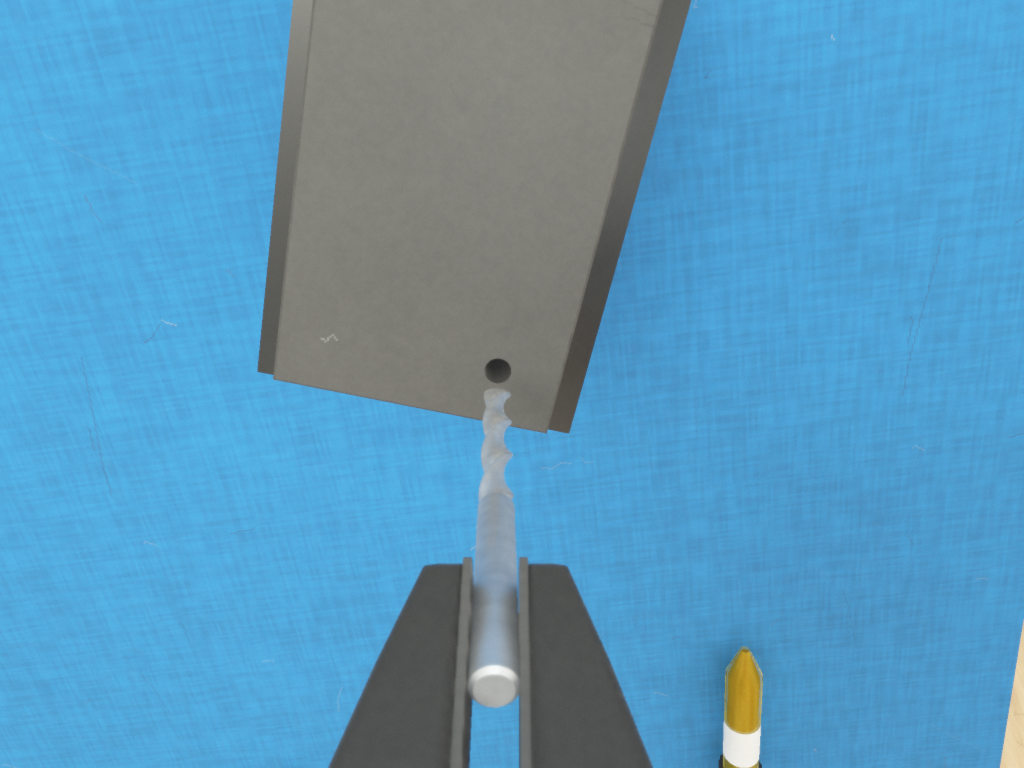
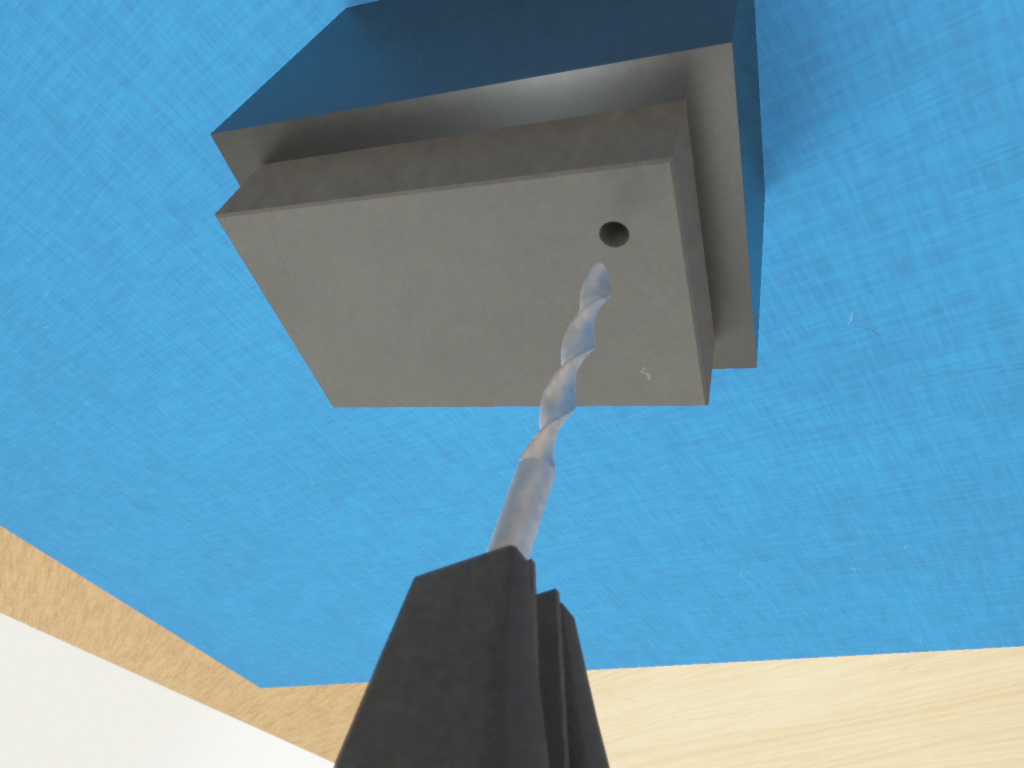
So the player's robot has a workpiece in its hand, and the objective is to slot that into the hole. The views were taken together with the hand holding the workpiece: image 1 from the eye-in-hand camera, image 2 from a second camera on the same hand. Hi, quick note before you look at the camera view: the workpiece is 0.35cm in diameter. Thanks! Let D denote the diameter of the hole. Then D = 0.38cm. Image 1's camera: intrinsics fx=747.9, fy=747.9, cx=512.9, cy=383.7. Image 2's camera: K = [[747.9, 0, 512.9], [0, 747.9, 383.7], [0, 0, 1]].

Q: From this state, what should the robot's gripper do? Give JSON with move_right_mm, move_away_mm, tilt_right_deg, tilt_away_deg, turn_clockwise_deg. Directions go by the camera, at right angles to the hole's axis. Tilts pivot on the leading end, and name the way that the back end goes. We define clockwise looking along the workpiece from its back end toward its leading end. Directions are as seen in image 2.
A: {"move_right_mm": 0.1, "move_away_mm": 0.0, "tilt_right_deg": 2, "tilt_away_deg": -1, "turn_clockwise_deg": 0}
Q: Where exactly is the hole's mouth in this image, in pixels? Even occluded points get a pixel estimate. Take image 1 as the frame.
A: (497, 371)
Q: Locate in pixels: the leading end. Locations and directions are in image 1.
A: (497, 393)
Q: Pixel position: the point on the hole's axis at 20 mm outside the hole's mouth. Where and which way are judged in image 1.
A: (495, 436)
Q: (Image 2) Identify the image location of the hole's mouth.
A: (614, 234)
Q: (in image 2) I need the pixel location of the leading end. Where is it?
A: (602, 274)
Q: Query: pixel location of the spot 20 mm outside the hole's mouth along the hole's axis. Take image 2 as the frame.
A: (583, 344)
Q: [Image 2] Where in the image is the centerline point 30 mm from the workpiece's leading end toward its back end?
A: (533, 479)
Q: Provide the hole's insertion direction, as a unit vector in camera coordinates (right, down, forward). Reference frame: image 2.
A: [0.25, -0.70, 0.66]
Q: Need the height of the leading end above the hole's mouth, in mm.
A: 8.0 mm
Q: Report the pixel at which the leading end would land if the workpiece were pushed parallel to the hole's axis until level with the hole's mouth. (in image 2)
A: (613, 234)
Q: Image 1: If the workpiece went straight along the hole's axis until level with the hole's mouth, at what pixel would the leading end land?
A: (498, 370)
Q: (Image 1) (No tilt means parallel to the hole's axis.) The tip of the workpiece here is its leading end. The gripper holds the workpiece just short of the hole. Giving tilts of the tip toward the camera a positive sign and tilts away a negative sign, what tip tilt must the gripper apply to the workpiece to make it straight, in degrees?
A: +2°
